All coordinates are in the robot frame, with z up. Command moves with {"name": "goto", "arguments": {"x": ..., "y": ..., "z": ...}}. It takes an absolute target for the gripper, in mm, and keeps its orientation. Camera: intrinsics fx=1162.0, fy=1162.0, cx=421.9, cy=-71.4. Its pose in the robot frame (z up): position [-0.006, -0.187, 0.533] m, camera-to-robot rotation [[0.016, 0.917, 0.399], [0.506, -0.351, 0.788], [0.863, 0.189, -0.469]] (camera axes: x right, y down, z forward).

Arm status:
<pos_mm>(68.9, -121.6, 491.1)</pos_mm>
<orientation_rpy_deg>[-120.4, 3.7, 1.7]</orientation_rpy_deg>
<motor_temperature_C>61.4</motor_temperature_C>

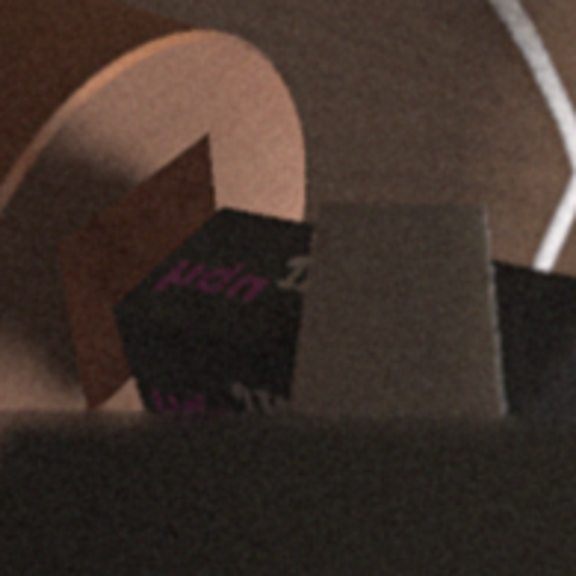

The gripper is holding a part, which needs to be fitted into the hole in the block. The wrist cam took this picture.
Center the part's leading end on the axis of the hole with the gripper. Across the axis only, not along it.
{"name": "goto", "arguments": {"x": 64.0, "y": -121.9, "z": 491.1}}
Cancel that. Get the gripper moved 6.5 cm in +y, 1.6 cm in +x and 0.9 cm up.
{"name": "goto", "arguments": {"x": 84.9, "y": -56.6, "z": 500.1}}
